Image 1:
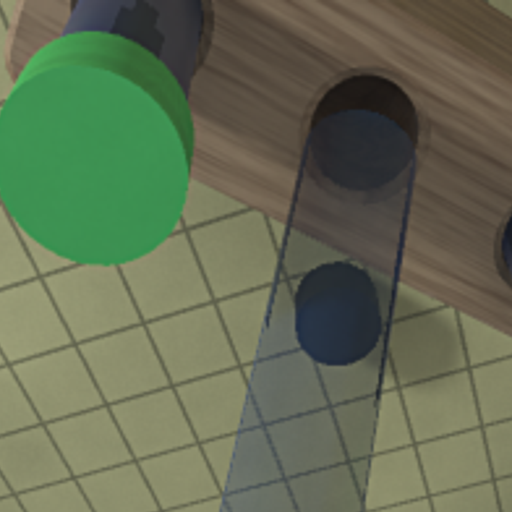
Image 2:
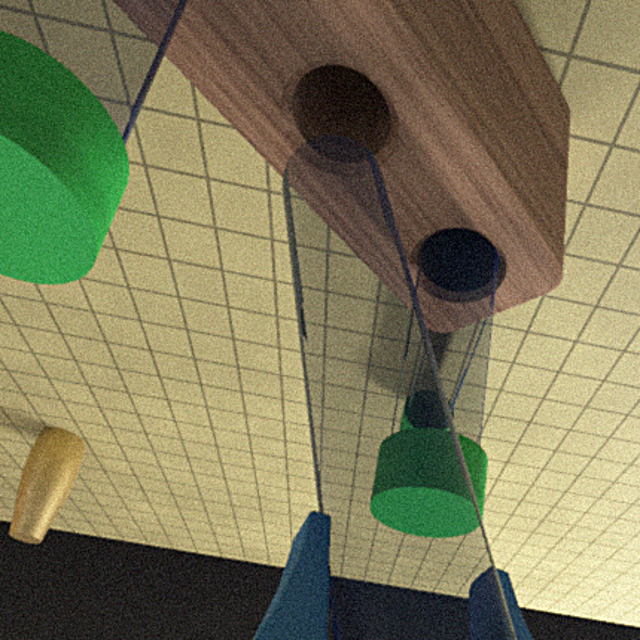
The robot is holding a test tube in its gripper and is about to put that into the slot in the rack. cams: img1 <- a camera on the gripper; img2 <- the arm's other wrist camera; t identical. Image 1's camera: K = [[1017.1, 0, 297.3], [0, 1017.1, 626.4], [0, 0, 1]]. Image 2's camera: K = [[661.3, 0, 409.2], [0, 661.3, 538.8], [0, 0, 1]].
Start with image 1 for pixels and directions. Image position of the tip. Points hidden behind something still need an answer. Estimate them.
(360,158)

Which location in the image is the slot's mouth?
(364,138)

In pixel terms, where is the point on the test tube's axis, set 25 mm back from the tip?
(339,267)

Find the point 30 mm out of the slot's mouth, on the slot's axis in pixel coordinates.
(376,208)

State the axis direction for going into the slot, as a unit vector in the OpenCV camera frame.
[-0.02, -0.70, 0.71]

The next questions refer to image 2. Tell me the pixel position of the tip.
(332,185)

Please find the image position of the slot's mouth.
(339,123)

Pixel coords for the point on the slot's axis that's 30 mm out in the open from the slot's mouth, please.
(311,237)

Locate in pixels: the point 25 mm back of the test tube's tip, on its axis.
(347,261)

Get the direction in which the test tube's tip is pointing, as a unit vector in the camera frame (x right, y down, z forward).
[-0.17, -0.81, 0.57]

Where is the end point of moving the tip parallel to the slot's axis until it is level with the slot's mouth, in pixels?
(345,135)

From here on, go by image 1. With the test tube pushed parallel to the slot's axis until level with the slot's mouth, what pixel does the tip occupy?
(355,127)

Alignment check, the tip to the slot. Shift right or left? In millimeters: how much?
1.3 mm right

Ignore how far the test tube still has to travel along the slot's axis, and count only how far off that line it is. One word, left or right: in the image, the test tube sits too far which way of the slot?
left

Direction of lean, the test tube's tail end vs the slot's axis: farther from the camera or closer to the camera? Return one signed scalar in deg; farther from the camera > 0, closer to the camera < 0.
16

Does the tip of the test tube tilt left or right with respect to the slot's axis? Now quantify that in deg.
13° right

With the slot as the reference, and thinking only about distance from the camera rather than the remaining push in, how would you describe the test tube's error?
Closer to the camera than the target

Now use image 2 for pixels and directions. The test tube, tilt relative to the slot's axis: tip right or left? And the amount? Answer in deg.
12° left

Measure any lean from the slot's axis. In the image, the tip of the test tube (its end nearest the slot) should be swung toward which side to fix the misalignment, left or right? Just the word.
right

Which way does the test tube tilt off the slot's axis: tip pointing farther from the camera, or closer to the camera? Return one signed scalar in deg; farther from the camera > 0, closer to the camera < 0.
17

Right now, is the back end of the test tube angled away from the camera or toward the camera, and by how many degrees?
Toward the camera, 17 degrees
